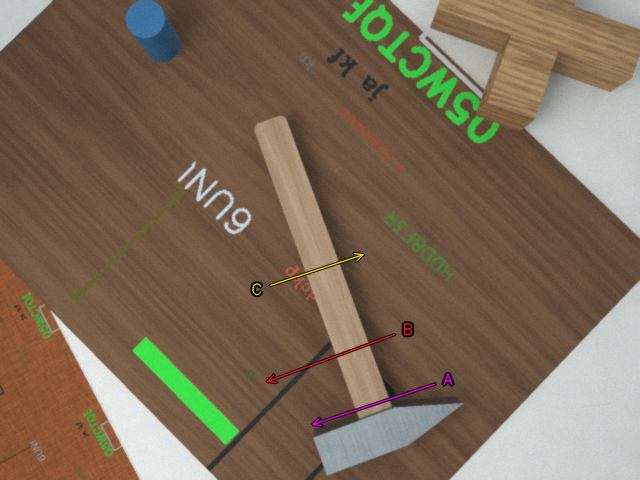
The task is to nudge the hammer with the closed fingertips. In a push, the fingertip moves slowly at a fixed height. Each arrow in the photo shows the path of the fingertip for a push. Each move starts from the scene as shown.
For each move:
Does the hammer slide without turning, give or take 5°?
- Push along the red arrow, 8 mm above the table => No.
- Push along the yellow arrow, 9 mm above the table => No.
